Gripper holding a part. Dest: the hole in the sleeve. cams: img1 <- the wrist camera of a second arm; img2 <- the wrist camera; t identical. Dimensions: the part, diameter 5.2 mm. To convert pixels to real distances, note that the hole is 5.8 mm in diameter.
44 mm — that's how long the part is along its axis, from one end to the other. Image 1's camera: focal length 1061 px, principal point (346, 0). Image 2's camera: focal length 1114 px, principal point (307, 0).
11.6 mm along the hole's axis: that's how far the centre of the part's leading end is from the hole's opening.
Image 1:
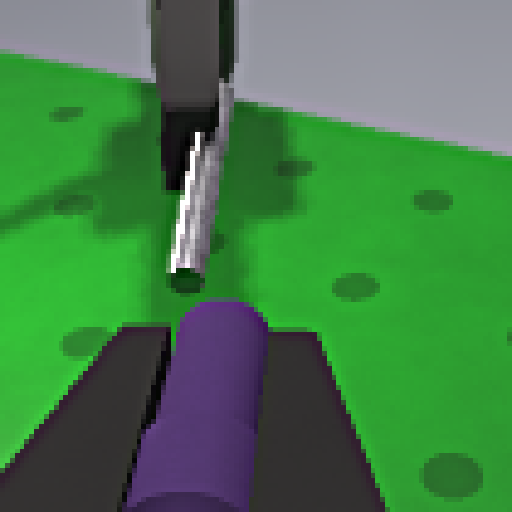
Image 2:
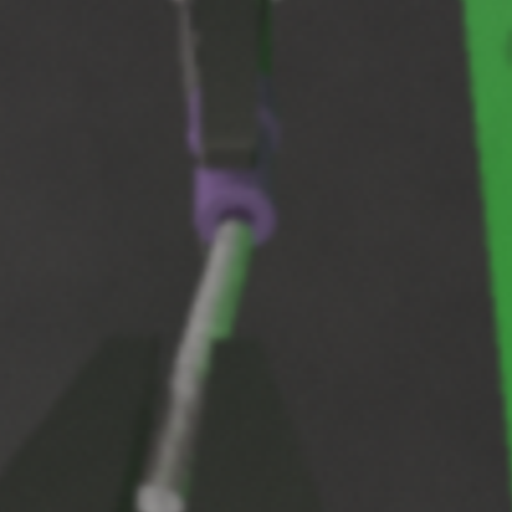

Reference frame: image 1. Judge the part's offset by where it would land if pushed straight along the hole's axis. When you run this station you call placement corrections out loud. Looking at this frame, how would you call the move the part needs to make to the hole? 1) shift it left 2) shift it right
2
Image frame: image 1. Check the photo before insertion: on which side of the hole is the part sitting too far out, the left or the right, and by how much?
The left, 6.7 mm
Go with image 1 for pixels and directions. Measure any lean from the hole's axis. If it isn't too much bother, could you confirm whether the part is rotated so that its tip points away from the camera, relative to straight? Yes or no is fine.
Yes
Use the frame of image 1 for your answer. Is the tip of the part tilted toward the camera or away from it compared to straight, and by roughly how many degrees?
Away from the camera, 11.1°
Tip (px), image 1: (185, 281)
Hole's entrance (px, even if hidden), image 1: (225, 337)
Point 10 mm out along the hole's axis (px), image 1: (233, 291)
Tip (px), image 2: (236, 236)
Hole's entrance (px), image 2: (236, 221)
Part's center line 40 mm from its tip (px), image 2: (167, 469)
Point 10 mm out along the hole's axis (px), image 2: (237, 265)
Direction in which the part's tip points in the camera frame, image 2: [0.13, -0.45, 0.88]
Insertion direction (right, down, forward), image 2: [-0.07, -0.47, 0.88]
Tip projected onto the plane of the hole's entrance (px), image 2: (235, 185)
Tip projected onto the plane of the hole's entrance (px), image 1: (172, 334)
